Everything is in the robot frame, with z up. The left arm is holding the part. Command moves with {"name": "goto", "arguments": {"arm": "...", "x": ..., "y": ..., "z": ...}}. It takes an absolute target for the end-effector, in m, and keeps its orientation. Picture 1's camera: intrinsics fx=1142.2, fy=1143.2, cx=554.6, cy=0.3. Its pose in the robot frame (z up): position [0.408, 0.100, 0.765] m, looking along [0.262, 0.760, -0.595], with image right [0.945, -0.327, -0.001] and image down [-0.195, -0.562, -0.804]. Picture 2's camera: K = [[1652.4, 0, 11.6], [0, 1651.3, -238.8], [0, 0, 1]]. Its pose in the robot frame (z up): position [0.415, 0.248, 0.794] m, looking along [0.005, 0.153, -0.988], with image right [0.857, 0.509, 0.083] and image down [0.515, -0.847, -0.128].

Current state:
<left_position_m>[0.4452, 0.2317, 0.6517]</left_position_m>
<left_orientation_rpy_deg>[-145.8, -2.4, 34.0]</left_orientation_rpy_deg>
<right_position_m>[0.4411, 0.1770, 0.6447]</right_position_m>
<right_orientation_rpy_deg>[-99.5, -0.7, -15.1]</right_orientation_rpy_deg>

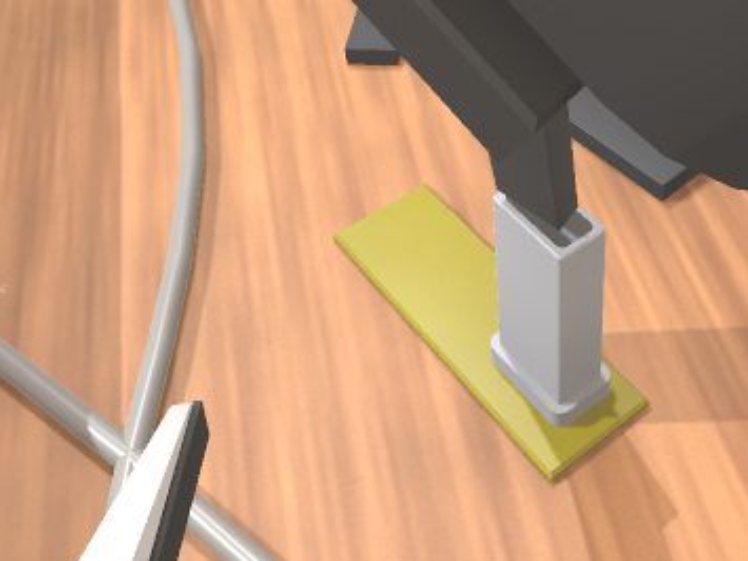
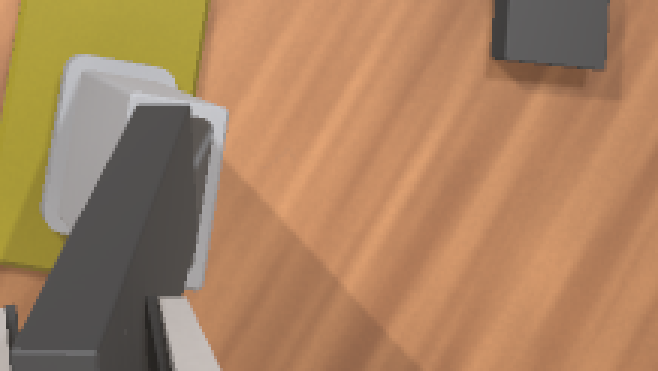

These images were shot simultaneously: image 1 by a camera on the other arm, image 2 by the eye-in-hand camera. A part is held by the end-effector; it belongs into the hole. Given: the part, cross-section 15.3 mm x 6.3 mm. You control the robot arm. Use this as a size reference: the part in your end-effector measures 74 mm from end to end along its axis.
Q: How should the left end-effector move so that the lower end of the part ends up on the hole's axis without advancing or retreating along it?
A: {"name": "goto", "arguments": {"arm": "left", "x": 0.4468, "y": 0.2296, "z": 0.6517}}
